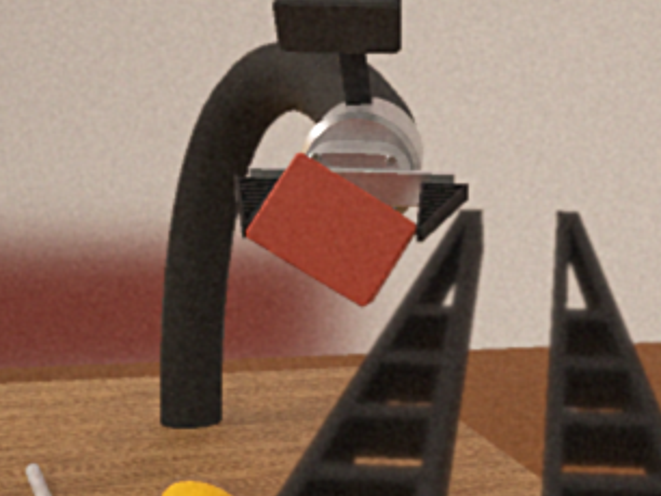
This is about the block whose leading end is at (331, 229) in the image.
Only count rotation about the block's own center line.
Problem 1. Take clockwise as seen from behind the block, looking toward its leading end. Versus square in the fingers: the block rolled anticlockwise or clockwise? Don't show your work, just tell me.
Anticlockwise
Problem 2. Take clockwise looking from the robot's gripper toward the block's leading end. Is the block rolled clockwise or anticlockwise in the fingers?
Anticlockwise
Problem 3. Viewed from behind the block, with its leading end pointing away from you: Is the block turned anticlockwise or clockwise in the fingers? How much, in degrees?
Anticlockwise, 31°
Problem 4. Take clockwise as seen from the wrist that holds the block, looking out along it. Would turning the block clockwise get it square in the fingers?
Yes
